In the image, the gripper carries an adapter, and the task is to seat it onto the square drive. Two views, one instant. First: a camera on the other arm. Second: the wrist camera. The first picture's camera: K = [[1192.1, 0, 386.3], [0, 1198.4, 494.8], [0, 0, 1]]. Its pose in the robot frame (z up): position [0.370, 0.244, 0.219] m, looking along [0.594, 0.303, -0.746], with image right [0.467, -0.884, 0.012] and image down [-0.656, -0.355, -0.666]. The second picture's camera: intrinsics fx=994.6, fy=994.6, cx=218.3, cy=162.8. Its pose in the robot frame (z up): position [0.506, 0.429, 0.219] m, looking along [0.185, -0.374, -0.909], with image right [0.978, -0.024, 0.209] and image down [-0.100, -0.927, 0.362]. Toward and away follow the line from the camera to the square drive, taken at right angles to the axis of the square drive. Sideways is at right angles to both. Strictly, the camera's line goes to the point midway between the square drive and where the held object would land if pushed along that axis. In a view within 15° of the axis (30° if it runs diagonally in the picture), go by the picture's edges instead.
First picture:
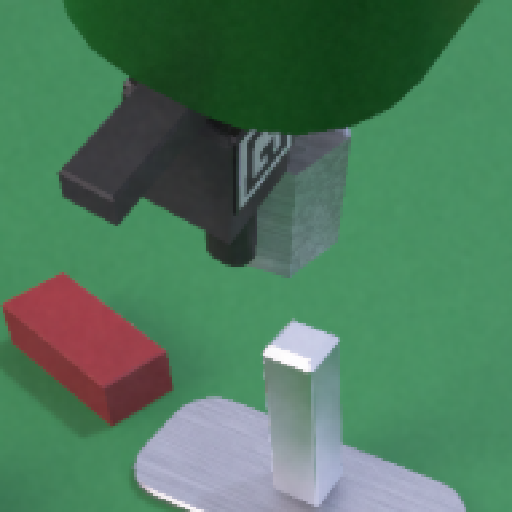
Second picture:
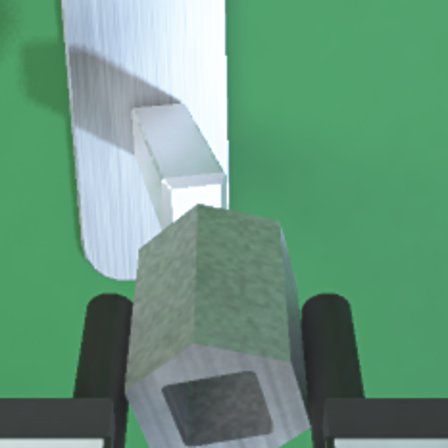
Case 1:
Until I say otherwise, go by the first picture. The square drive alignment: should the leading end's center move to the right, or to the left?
right
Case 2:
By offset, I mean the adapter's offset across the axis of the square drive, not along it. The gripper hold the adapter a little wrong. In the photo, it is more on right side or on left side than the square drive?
Left side
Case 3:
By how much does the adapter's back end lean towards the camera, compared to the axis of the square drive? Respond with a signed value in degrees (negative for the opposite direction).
17
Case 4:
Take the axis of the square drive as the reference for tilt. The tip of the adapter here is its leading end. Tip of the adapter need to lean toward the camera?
Yes
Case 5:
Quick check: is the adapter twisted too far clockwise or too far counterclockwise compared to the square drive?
counterclockwise
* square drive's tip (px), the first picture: [301, 340]
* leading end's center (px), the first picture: [273, 223]
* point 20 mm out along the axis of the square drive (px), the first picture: [296, 264]
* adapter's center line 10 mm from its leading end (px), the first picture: [274, 190]
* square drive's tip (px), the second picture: [196, 209]
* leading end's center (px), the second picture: [218, 264]
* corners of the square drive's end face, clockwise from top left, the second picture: [168, 186], [223, 181], [224, 231], [170, 237]
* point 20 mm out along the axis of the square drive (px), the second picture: [218, 256]
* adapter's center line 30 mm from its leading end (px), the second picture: [219, 409]
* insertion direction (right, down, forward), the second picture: [-0.21, -0.36, 0.91]
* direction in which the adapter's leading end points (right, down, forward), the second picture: [0.00, -0.58, 0.82]
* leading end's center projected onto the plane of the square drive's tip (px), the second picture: [185, 192]
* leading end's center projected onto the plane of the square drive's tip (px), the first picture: [281, 339]
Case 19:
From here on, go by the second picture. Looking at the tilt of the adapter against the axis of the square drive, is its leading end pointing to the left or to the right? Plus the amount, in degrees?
right, 16 deg
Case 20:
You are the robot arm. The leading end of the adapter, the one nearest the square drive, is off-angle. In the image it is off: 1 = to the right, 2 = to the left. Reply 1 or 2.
1
